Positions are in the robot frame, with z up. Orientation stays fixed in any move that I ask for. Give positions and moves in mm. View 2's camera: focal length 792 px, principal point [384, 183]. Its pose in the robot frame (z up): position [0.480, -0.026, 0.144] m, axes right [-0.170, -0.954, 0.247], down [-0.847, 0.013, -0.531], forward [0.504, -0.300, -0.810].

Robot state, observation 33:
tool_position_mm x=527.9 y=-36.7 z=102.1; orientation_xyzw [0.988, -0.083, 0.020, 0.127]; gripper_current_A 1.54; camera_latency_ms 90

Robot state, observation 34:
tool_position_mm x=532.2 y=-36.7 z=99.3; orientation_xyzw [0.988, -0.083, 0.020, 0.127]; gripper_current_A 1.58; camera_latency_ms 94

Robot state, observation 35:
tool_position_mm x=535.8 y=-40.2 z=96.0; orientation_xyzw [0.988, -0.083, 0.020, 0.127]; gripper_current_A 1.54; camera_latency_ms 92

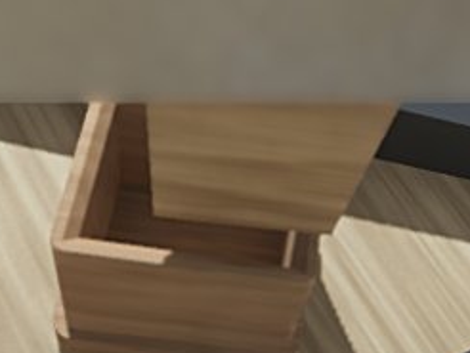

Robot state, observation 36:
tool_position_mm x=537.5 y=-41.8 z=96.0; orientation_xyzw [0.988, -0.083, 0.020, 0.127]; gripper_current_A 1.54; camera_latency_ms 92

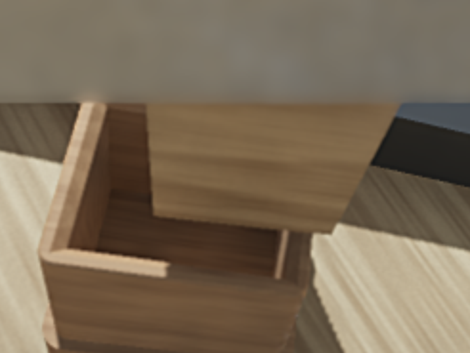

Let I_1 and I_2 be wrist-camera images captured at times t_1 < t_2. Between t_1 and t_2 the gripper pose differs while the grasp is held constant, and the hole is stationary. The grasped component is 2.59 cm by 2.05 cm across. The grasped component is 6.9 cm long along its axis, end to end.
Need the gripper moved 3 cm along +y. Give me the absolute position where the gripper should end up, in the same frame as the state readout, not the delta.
x=537.5 y=-11.8 z=96.0
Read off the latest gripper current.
1.54 A
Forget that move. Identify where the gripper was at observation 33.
x=527.9 y=-36.7 z=102.1
